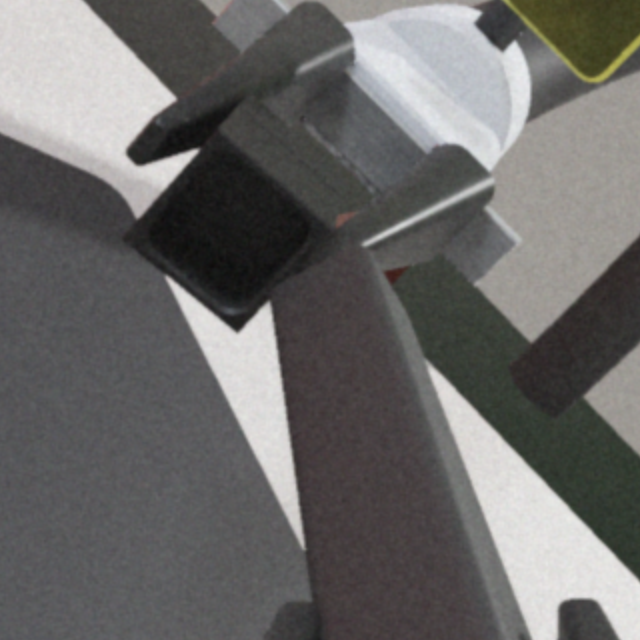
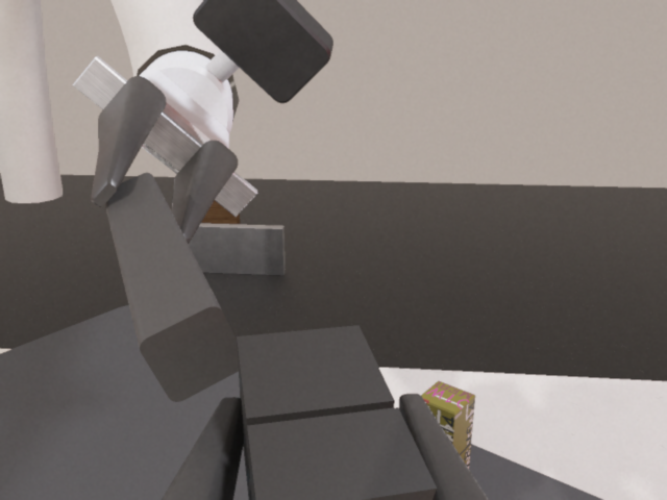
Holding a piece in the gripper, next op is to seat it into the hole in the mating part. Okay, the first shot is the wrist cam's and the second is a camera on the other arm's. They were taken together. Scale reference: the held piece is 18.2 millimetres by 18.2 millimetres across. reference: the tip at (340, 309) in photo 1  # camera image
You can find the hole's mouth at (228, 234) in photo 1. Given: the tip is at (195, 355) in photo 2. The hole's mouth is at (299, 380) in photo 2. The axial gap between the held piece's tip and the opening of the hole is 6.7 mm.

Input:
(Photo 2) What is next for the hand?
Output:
Tilt the piece's rear end 11° right, pivoting on its tip. Roll it 19° counterclockwise, as seen from its rear end. Shift the piece 20.7 mm right and 6.0 mm away from the camera. Then guide it straight in.

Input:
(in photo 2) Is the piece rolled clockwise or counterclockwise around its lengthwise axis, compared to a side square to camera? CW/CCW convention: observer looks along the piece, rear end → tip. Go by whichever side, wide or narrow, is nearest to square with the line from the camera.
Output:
Clockwise

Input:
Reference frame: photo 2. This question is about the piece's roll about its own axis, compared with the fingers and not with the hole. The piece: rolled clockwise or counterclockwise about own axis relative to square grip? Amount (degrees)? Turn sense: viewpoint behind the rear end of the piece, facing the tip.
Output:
26° counterclockwise
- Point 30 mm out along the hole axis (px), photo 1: (199, 286)
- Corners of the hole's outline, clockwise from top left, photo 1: (220, 146), (317, 231), (235, 319), (138, 238)
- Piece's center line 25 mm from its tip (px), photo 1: (359, 381)
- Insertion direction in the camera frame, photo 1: [-0.06, -0.31, 0.95]
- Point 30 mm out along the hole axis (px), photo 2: (280, 311)
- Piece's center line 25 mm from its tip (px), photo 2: (174, 301)
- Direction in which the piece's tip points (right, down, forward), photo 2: [0.39, 0.38, -0.84]
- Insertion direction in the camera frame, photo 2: [0.20, 0.39, -0.90]
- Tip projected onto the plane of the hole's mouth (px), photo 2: (195, 373)
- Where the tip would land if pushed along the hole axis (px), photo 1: (342, 297)
